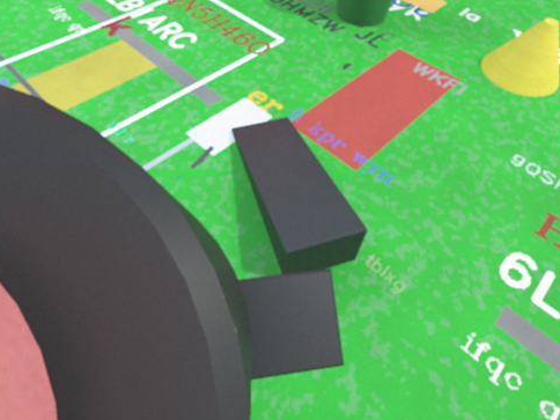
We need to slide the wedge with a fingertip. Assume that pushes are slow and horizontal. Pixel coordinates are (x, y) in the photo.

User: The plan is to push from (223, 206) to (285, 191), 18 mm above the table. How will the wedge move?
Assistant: It slides along with almost no turn.

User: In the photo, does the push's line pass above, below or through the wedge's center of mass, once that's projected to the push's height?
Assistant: Through it

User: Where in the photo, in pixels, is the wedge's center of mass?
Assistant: (295, 197)

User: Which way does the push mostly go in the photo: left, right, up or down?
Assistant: right
